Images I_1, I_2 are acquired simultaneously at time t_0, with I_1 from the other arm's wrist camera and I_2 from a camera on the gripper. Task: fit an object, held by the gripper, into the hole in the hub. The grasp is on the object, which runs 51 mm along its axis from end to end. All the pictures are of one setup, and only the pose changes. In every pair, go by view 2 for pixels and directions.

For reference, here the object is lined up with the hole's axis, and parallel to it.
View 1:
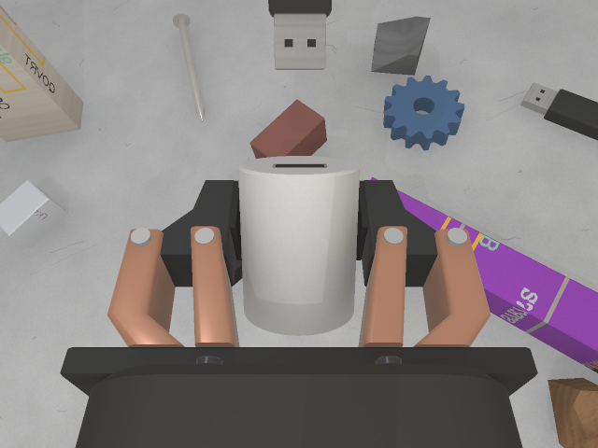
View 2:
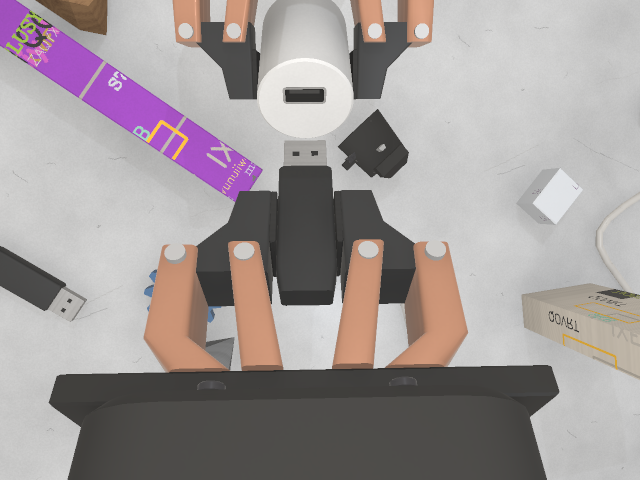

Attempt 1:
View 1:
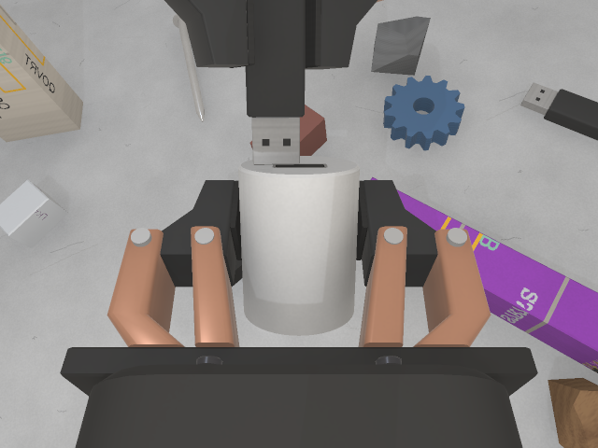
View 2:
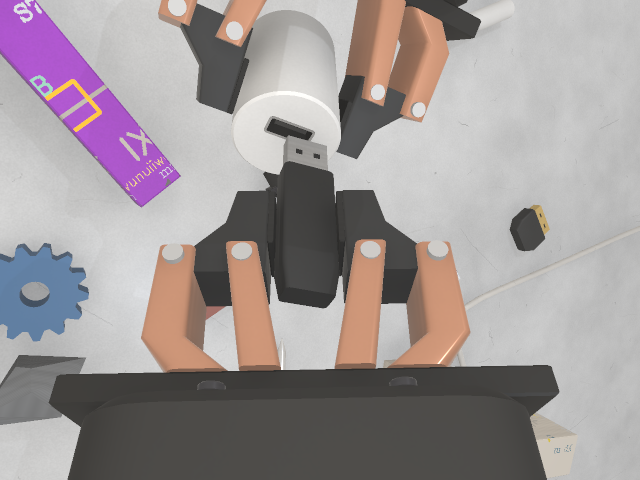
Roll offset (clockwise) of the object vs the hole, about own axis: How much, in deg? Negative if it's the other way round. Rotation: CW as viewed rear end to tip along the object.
-6
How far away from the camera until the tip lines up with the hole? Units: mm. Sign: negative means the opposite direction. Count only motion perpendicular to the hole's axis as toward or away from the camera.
-5
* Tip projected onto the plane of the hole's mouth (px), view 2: x=305, y=145

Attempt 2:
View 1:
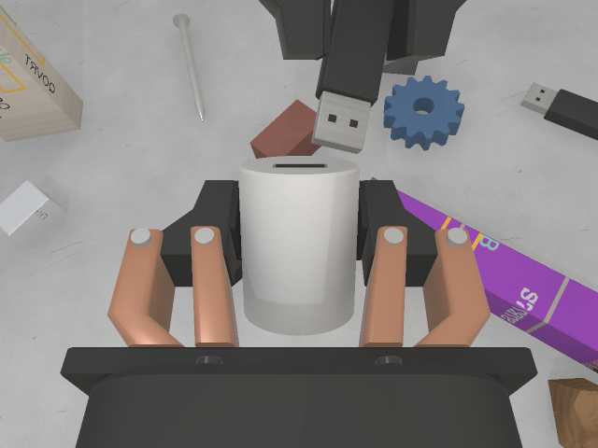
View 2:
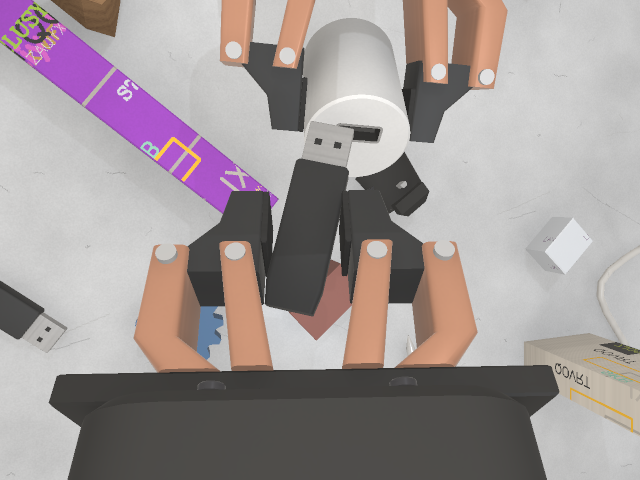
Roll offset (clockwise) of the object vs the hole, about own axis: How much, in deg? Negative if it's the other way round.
-7
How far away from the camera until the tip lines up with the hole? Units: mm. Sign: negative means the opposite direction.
8
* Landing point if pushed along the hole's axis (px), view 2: x=331, y=115

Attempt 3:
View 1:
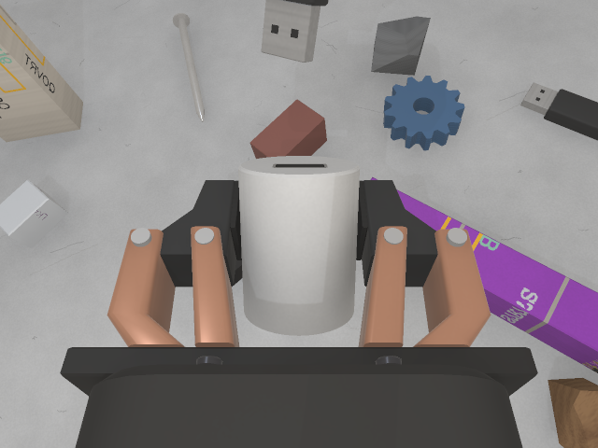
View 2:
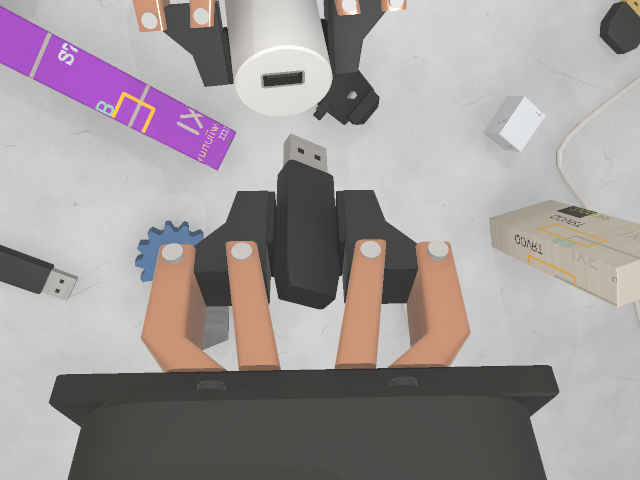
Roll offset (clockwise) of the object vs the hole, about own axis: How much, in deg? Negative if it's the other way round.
29
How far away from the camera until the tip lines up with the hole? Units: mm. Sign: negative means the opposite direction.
0
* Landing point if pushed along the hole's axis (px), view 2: x=293, y=76

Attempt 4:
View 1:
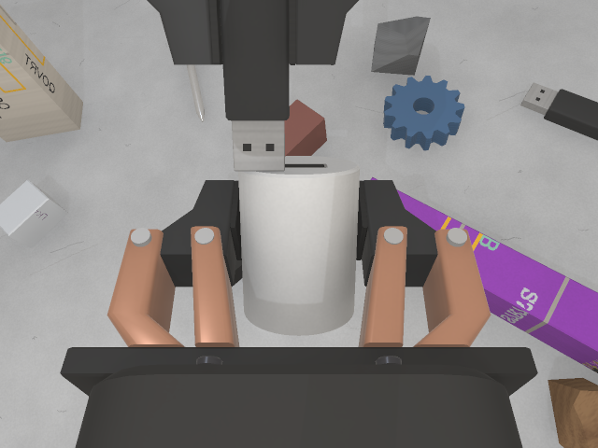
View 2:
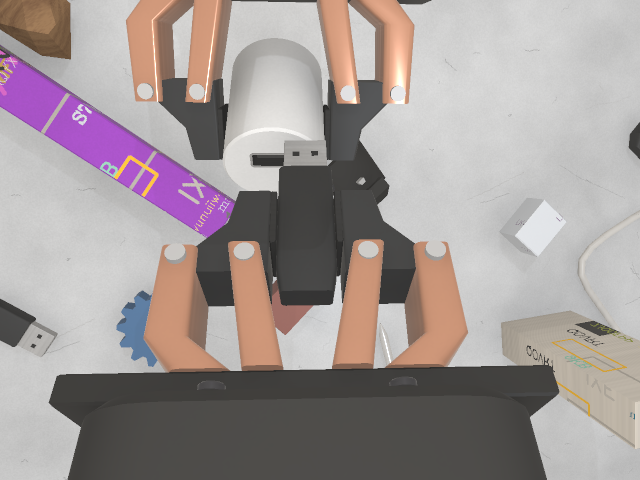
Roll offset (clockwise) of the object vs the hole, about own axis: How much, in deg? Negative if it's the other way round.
-1
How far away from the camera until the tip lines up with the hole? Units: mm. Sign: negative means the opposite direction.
7
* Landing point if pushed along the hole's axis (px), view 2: x=305, y=144

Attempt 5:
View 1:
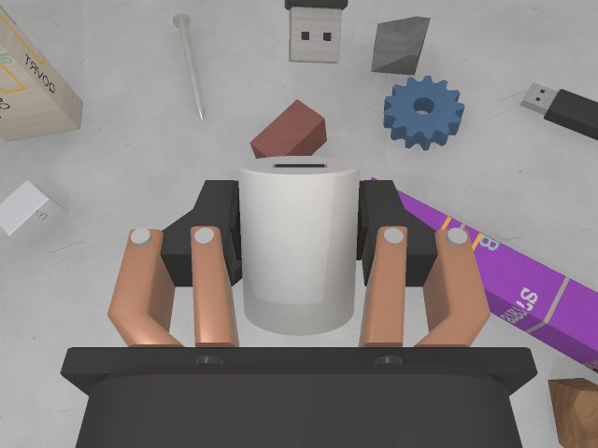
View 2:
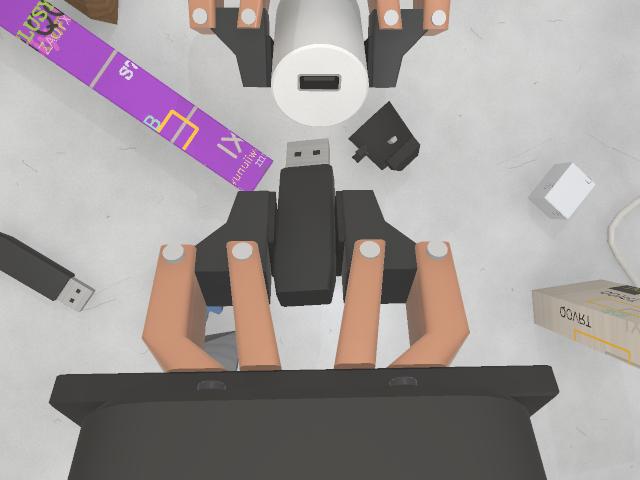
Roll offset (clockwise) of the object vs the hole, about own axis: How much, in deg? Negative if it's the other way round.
-9
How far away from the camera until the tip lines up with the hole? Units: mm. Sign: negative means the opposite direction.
-3
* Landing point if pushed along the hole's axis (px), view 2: x=308, y=91
